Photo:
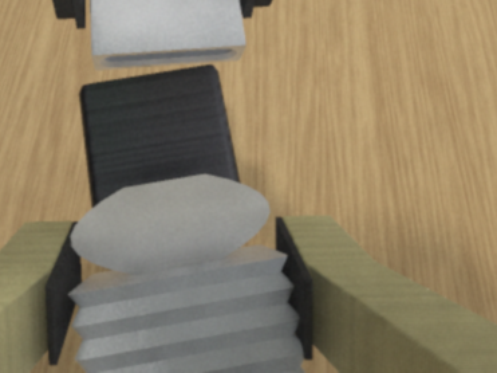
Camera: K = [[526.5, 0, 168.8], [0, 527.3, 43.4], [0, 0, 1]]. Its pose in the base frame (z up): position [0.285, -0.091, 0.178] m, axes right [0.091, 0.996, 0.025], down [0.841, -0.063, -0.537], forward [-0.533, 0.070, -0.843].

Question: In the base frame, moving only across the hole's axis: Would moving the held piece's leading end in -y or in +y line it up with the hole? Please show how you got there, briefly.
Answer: Move right ≈ 5.1 mm, along [0.00, 1.00, 0.05]
Move away from the camera ≈ 9.6 mm, along [-0.18, 0.05, -0.98]
y: 5.1 × 1.0 + 9.6 × 0.05 = 5.6 mm
So: +y

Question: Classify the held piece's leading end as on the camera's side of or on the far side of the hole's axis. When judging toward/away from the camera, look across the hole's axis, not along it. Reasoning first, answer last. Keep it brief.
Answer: Tip at (148, 76), hole at (169, 58)
Gap along the axis ≈ 7.4 mm
Pushed straight in, it lands at (145, 44)
Its miss has a component of 15.3 px towards the camera
Scale that way ≈ 1.59 px/mm
Offset = 15.3 / 1.59 = 9.6 mm
So: Camera's side

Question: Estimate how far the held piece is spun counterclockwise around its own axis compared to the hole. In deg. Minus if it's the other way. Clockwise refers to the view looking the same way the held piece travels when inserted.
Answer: +3

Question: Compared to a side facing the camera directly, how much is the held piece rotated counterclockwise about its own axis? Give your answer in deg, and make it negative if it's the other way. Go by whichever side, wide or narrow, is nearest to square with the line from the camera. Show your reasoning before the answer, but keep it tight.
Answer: Across its tip, its midline runs from (82, 87) to (212, 66)
Square to the camera, that would run from (82, 87) to (212, 66)
So it's rolled about 0°
So: 0

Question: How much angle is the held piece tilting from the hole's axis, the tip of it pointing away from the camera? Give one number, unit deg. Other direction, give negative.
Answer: -5

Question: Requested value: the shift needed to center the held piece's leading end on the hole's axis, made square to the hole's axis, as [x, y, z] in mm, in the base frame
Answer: [-1.7, 5.6, -9.2]

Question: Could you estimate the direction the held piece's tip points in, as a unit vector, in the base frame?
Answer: [-0.96, -0.08, 0.25]

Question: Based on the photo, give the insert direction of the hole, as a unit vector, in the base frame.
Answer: [-0.98, -0.01, 0.18]

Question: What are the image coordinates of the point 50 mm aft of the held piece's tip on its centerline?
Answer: (188, 334)

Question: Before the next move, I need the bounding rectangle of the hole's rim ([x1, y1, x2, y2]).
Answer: [104, 49, 233, 66]

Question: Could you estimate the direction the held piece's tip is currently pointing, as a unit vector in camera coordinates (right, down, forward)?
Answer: [-0.16, -0.94, 0.29]

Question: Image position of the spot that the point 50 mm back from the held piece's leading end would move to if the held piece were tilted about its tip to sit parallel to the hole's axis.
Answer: (169, 341)
